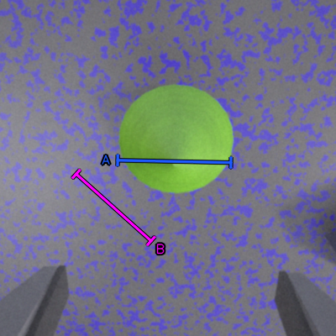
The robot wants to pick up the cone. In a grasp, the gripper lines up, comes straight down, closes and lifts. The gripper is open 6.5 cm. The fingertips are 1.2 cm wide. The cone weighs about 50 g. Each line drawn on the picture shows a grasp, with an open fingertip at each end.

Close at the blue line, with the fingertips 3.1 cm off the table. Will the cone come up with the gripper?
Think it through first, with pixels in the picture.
Open fingertips: (117, 160) and (230, 162)
Way in: clear.
The fingers overlap it by 0.6 cm from their tips.
They meet a corner or a slope.
That's too steep for friction to hold.
Answer: No
